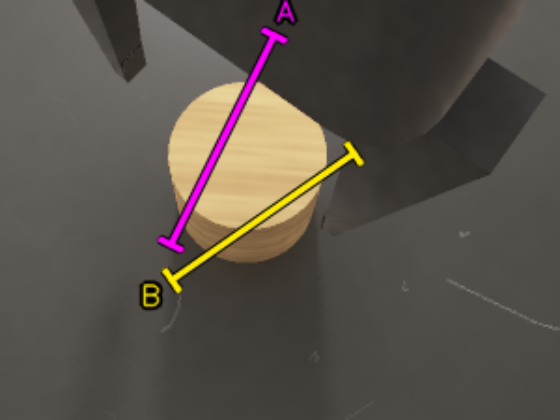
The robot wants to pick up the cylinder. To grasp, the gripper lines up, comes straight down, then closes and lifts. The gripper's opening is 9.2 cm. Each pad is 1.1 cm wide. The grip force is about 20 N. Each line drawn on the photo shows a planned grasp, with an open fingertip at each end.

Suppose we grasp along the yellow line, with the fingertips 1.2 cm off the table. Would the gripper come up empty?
No
